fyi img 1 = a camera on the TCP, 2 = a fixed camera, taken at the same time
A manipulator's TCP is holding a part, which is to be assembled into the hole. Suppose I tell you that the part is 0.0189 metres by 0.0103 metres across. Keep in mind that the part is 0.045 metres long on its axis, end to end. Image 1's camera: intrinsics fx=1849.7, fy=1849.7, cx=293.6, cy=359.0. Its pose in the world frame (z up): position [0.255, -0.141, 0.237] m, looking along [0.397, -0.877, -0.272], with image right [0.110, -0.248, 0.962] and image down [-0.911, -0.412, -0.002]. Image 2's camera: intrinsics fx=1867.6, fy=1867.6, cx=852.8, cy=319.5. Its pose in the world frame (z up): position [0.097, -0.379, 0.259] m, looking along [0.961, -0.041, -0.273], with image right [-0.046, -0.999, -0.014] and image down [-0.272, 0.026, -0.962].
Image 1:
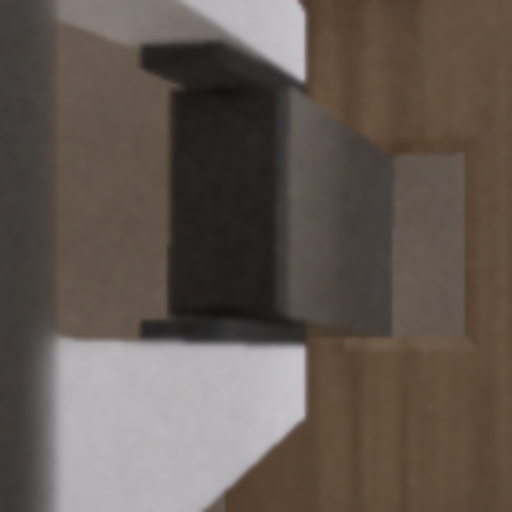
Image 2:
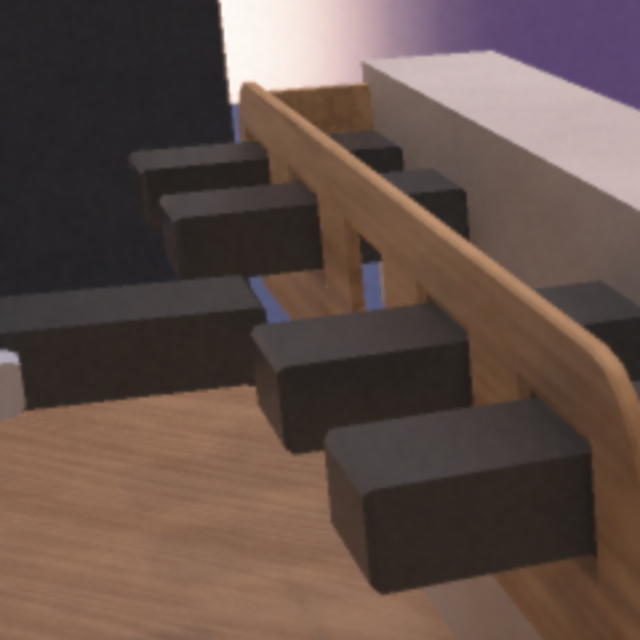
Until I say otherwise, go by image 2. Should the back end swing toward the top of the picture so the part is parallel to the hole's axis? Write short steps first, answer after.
Tip at [259, 327]
20 mm back along its center line: [101, 343]
If it were straight, that would be at [102, 347]
The difference has a component of 4.3 px toward the top of the picture
At about 7.63 px/mm, that's 4.3 / 7.63 = 0.6 mm
Its back end leans asin(0.6 / 20) = 2° that way, so its tip points toward the bottom of the picture
So: No
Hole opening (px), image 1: [411, 244]
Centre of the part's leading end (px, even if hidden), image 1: [346, 248]
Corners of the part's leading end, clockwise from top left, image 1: [306, 167], [387, 165], [386, 330], [305, 331]
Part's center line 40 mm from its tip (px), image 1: [240, 207]
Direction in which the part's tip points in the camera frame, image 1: [0.25, 0.03, 0.97]
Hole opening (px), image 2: [366, 284]
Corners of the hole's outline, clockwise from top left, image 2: [346, 228], [379, 258], [386, 343], [353, 308]
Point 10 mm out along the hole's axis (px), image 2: [292, 293]
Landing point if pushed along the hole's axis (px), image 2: [370, 312]
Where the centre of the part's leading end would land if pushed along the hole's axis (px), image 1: [378, 257]
